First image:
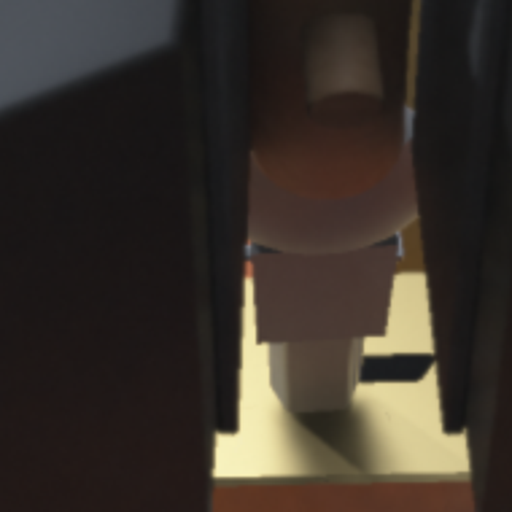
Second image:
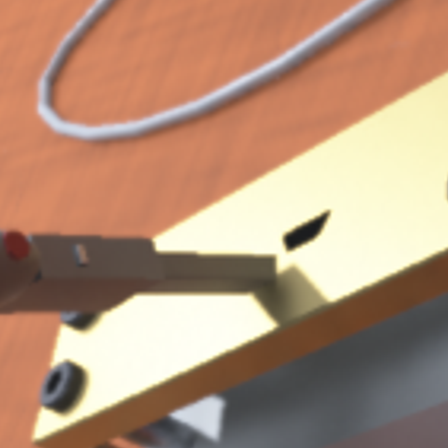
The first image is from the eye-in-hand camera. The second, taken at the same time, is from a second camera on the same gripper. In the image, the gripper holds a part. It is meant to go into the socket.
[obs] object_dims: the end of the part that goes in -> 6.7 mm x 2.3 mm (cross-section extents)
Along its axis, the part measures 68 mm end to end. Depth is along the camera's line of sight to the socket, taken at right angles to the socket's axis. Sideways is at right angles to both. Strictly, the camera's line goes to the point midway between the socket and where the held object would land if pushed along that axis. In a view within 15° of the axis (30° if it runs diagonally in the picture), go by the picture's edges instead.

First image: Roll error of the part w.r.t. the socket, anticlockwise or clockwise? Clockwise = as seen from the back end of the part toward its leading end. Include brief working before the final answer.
Across its leading end, its midline runs from [271, 399] to [360, 393]
Matched to the socket, that would run from [270, 395] to [360, 396]
So it's rolled about 4° anticlockwise
Final answer: anticlockwise

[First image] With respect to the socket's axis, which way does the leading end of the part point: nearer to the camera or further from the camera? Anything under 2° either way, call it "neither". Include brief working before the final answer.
If it were straight, the part would be seen about 47° from end-on
It's seen about 18° from end-on
Its back end leans 47 - 18 = 29° nearer to the camera, so its leading end points further from the camera
Final answer: further

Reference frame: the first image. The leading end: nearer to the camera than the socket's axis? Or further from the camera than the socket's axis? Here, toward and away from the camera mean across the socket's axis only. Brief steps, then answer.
The first image: leading end at [315, 396], socket at [387, 368]
The second image: leading end at [259, 277], socket at [304, 233]
Let g be the gap along the axis, d the offset away from the first image's camera, and s the offset to the right in the first image
s ≈ -5.5 mm
In the first image it looks -1.9 mm out along the axis: 0.74 g + 0.67 d + 0.02 s = -1.9
In the second image it looks 6.1 mm across the axis (down is positive): -0.76 d - 0.65 s = 6.1
Solving: g = 0.6 mm, d = -3.3 mm
Final answer: nearer

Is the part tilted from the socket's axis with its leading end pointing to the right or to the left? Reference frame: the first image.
left
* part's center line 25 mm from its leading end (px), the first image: [320, 254]
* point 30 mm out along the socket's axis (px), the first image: [376, 17]
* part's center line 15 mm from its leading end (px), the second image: [144, 275]
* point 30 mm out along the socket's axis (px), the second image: [49, 73]
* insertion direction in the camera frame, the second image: [0.69, 0.41, 0.60]
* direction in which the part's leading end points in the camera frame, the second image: [0.60, -0.04, 0.80]
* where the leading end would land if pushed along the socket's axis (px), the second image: [264, 280]
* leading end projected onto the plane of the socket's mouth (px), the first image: [316, 403]
